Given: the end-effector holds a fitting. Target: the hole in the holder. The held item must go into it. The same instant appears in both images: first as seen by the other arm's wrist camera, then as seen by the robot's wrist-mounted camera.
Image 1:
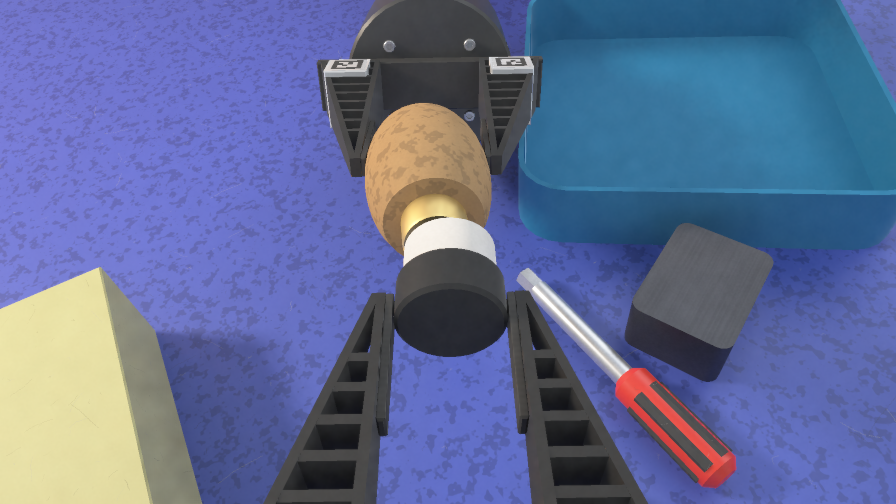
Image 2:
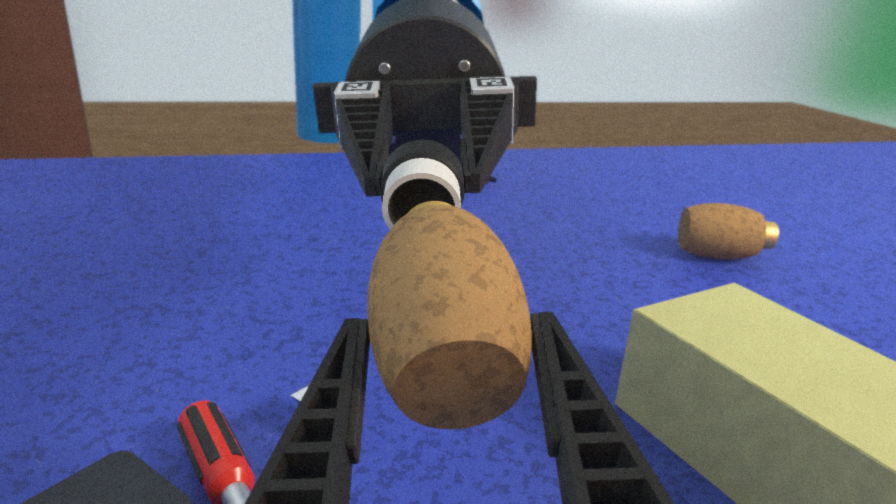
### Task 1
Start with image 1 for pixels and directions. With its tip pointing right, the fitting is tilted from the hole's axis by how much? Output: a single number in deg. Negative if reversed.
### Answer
5
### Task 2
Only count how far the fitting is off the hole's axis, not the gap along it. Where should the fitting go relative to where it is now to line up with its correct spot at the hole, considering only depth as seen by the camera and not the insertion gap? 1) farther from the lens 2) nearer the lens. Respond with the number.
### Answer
2
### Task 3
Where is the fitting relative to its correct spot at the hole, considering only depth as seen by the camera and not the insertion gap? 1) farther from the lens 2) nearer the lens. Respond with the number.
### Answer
1
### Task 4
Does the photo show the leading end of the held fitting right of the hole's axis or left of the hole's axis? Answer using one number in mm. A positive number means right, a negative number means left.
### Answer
-3.2
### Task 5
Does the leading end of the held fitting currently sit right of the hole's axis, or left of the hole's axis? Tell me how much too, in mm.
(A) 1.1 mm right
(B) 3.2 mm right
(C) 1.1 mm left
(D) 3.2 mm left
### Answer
D
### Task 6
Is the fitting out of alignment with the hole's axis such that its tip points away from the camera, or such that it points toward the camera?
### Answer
Toward
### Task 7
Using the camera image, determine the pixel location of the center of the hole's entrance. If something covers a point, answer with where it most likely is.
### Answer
(449, 251)
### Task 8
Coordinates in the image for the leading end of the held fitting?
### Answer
(437, 243)
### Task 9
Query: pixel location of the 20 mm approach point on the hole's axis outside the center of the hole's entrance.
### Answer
(448, 201)
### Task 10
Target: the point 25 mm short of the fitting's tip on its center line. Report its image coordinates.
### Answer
(429, 194)
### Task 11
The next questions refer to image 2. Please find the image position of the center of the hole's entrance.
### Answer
(421, 209)
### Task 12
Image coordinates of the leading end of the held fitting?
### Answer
(432, 226)
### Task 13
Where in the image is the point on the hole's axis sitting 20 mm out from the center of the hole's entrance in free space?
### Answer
(420, 242)
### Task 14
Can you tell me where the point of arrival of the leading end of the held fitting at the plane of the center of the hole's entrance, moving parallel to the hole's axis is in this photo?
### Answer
(433, 217)
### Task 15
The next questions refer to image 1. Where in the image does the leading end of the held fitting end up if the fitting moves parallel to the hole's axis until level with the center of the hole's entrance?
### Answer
(437, 259)
